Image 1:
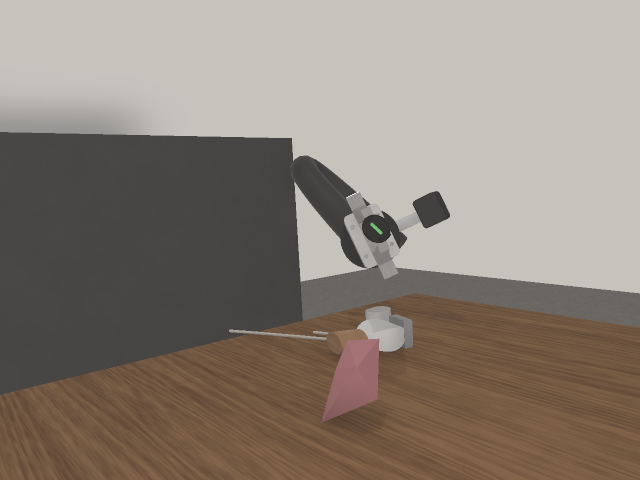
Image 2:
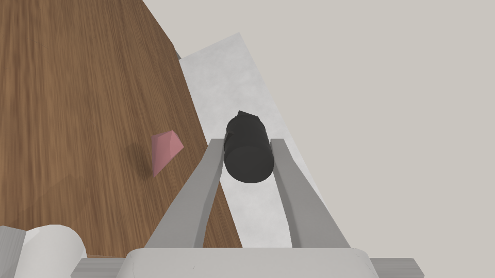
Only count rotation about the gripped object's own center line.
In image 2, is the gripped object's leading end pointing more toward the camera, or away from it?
Away
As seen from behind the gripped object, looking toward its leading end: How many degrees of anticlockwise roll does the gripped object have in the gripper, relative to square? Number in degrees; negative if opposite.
-20
